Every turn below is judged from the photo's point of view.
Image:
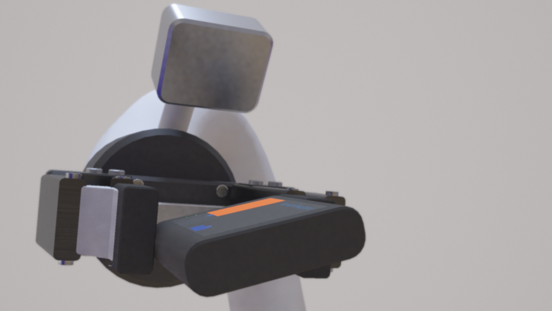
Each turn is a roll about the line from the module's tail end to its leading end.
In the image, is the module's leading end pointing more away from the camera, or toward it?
toward
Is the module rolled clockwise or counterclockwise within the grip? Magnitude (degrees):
16 degrees counterclockwise
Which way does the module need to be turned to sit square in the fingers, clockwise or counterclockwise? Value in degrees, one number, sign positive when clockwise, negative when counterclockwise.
16
